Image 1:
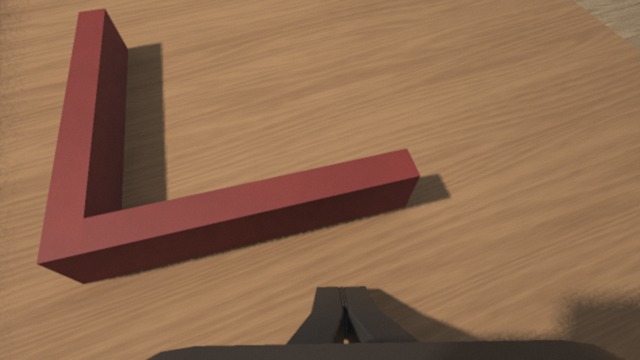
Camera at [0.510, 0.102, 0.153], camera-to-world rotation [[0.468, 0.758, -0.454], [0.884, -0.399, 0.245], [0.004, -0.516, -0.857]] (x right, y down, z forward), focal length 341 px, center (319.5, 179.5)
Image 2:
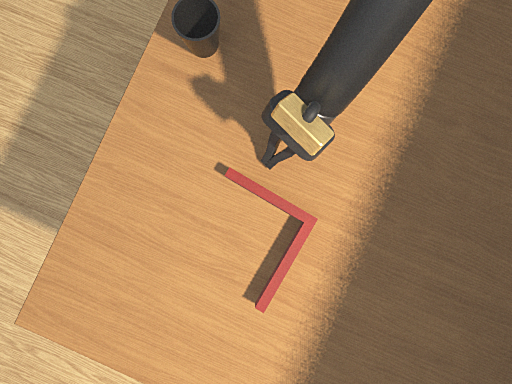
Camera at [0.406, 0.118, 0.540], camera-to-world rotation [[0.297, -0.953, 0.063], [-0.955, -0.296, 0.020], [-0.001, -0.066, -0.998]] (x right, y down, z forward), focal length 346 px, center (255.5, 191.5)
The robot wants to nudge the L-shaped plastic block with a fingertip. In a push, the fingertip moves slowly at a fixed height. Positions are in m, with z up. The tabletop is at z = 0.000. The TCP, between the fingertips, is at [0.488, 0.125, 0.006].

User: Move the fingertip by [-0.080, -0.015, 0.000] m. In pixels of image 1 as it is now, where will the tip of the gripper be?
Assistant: [238, 172]

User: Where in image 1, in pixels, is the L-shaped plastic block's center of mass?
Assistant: [167, 161]

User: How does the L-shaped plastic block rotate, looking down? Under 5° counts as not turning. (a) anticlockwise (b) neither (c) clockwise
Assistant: a

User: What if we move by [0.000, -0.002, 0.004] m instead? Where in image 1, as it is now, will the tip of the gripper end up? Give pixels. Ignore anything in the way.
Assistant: [338, 301]
